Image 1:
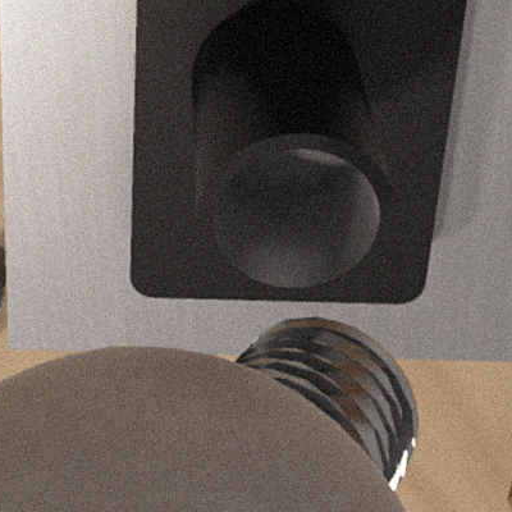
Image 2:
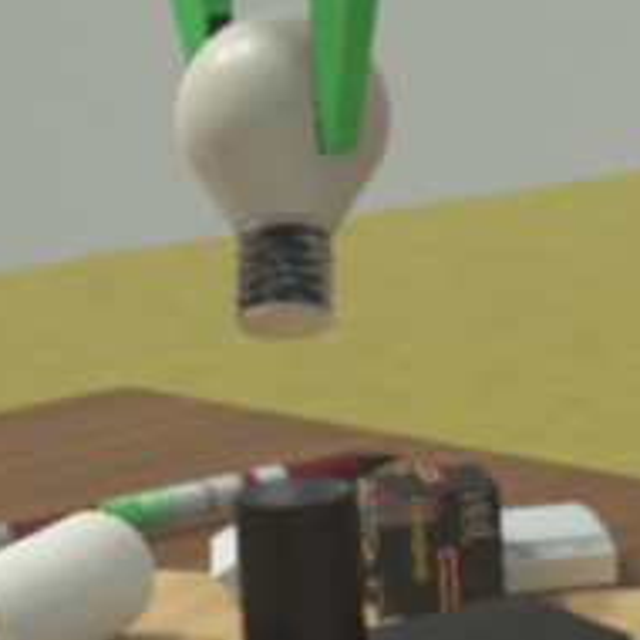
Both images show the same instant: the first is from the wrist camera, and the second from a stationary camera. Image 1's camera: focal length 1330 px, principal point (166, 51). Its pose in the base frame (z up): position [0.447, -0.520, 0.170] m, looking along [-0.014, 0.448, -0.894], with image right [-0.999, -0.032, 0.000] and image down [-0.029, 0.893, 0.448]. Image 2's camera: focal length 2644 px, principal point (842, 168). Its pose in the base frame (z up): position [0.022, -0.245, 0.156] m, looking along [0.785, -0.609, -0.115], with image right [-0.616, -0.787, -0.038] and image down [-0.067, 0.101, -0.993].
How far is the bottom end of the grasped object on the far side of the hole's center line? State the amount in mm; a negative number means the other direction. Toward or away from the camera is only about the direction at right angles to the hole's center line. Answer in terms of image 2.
0.0

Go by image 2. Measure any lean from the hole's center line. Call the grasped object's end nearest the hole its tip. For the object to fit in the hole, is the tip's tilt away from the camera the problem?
No

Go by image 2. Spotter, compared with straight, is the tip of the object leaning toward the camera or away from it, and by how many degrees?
Toward the camera, 28.8°
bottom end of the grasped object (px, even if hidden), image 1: (326, 407)
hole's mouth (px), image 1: (296, 220)
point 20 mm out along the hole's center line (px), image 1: (315, 342)
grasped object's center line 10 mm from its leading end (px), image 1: (289, 456)
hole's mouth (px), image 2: (295, 491)
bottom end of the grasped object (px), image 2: (285, 325)
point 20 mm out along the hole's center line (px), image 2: (288, 376)
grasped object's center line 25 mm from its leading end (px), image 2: (285, 188)
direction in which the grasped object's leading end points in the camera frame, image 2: [0.08, 0.92, -0.38]
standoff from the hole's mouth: 28.8 mm
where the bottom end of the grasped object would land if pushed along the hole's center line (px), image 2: (296, 491)
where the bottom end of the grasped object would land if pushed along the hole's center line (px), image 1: (296, 219)
